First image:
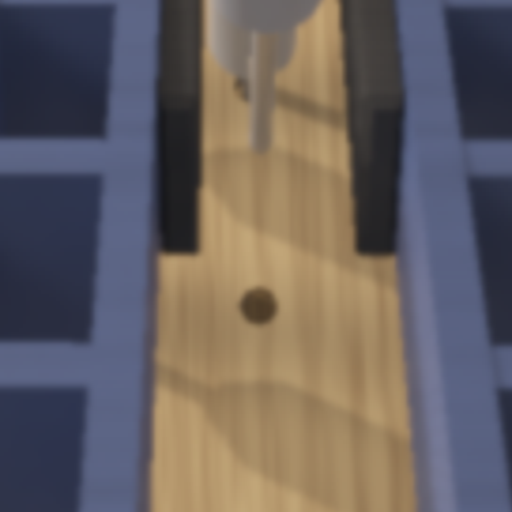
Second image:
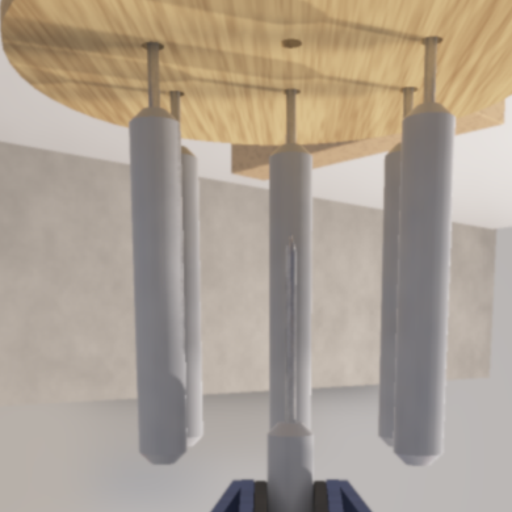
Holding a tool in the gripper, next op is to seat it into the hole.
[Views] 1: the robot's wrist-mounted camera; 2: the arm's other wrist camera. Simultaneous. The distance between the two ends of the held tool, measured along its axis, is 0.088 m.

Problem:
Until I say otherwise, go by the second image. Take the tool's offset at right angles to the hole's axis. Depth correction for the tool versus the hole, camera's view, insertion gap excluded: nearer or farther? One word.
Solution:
nearer
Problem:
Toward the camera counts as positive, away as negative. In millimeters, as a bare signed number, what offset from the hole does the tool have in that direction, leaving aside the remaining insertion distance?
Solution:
-4
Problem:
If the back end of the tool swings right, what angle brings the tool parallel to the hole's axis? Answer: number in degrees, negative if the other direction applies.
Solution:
0.0
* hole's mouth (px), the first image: [258, 306]
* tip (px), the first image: [260, 154]
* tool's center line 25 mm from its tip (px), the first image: [265, 28]
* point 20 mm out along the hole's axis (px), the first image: [262, 235]
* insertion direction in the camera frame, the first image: [0.01, 0.53, 0.85]
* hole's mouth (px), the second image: [290, 43]
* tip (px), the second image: [291, 234]
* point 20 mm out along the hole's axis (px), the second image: [290, 179]
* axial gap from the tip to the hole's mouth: 28 mm
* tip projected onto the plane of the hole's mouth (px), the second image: [291, 54]
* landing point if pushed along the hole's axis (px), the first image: [256, 261]
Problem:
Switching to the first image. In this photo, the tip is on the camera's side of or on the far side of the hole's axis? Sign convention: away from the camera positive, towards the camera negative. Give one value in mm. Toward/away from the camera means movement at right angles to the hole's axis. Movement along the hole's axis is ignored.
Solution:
4
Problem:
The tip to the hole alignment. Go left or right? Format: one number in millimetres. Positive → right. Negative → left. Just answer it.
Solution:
0
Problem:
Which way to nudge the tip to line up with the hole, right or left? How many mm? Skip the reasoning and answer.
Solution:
0 mm
